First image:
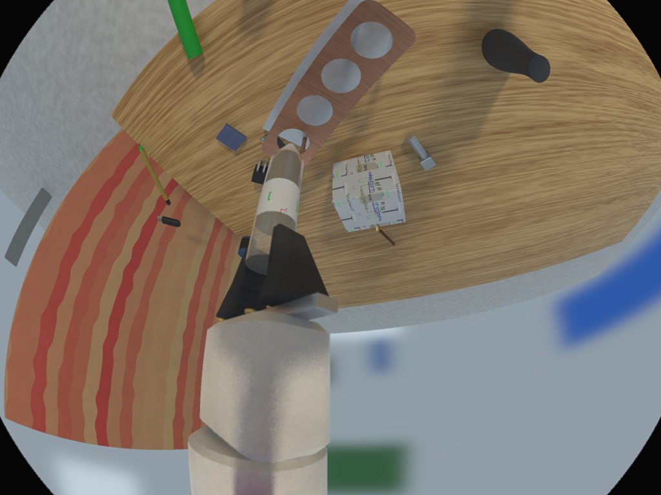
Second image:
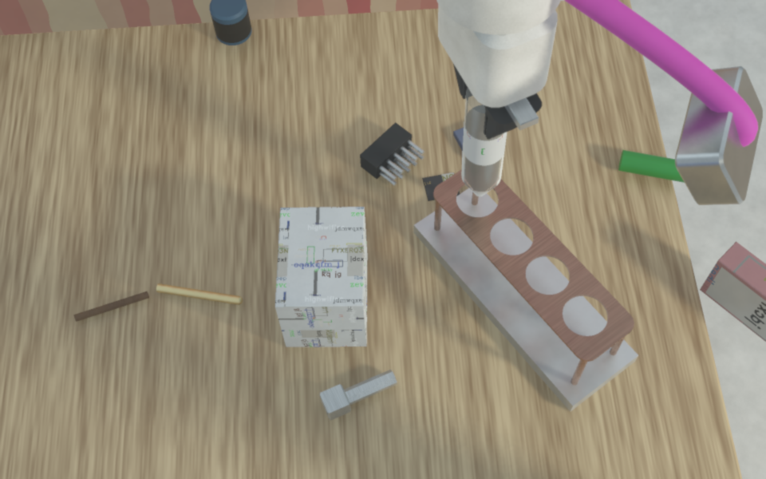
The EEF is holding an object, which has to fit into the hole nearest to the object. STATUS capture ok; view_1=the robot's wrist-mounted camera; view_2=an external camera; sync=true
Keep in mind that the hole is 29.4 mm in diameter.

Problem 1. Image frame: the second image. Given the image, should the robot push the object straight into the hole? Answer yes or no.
Yes. It's lined up and straight, so push it straight in.

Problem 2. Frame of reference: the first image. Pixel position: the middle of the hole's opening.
(292, 142)

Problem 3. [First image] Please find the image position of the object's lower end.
(290, 146)

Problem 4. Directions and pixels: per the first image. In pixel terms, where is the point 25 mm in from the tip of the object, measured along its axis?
(286, 163)

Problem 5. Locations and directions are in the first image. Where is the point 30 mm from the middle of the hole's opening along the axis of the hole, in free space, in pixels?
(287, 162)

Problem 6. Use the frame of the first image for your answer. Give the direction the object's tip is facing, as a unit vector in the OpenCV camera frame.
[0.00, -0.85, 0.52]

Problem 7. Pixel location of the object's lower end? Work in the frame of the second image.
(479, 192)

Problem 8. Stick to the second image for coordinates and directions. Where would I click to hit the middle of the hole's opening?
(477, 198)

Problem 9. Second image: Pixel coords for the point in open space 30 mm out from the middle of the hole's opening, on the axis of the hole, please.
(480, 176)

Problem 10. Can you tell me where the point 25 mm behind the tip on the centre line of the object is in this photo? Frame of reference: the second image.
(481, 173)

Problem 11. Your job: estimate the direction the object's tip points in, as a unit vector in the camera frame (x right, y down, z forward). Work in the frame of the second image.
[0.05, 0.46, 0.89]

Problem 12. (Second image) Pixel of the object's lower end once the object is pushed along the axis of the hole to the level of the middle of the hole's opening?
(478, 198)

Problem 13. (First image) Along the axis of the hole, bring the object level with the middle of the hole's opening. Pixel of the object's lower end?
(291, 141)
